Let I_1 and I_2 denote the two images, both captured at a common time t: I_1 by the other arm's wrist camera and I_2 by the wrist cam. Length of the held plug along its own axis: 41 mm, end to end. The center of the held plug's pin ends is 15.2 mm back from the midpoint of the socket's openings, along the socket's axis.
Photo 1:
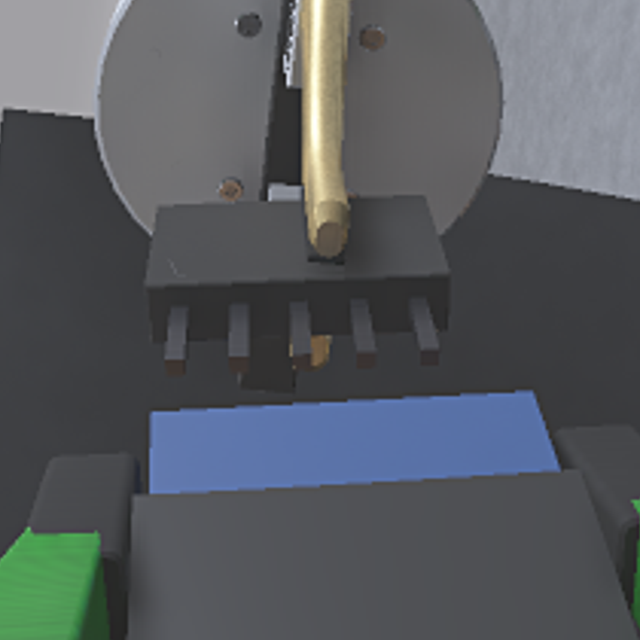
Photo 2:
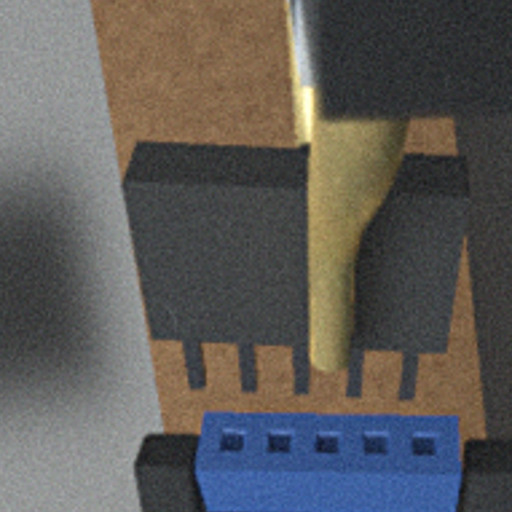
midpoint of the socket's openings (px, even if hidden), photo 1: (343, 440)
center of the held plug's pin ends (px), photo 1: (302, 362)
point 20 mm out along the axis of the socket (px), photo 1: (327, 337)
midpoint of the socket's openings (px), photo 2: (328, 442)
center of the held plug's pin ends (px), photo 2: (302, 389)
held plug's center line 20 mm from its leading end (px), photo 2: (300, 294)
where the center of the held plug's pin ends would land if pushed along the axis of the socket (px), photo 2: (307, 441)
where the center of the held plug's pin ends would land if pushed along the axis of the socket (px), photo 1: (313, 442)
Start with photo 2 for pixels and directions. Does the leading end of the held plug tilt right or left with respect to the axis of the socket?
left
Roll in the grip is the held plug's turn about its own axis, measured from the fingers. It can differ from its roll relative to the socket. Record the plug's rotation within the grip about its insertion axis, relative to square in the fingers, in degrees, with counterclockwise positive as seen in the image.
-9°
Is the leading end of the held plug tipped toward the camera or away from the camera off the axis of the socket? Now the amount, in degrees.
toward, 6°
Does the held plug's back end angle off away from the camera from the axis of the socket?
yes
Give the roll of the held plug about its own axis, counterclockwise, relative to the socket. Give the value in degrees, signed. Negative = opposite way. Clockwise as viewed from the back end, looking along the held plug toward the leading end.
-1
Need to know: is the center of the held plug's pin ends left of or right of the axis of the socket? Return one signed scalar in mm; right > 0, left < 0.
-3.5
